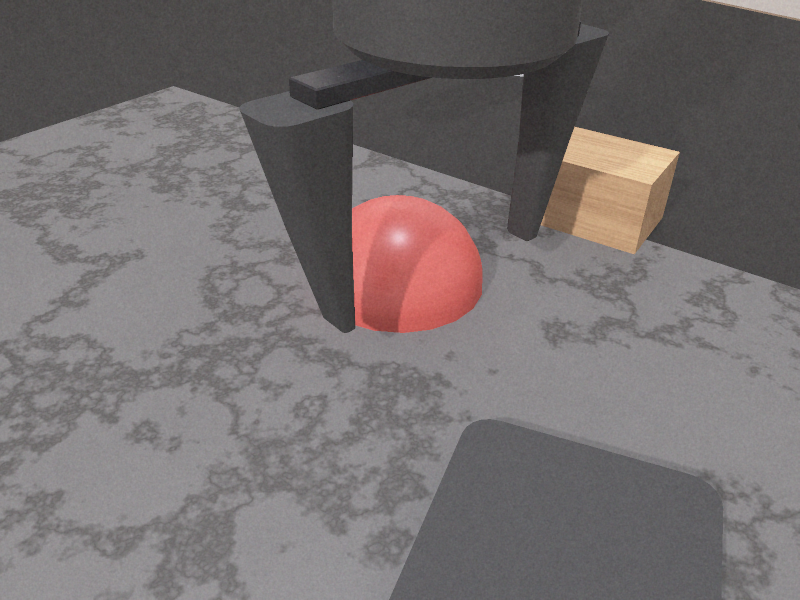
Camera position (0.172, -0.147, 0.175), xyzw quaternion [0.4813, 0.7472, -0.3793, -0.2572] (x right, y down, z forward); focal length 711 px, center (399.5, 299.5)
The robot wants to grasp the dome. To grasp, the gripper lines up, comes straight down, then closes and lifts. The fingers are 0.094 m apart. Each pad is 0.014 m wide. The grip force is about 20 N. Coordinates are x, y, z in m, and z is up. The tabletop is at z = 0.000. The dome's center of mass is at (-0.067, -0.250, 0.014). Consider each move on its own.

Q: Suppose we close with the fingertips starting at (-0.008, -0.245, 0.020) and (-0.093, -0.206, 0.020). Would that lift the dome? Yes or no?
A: No

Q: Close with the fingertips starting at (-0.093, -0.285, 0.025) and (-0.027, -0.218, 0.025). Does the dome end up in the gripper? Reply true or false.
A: false

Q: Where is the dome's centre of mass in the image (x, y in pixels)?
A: (398, 253)
